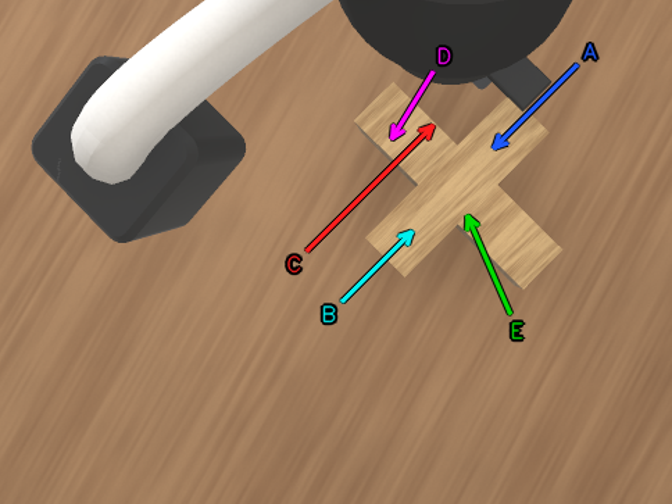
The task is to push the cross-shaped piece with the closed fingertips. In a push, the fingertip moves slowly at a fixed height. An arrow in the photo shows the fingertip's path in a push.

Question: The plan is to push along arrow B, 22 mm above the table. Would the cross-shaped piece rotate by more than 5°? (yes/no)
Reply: no
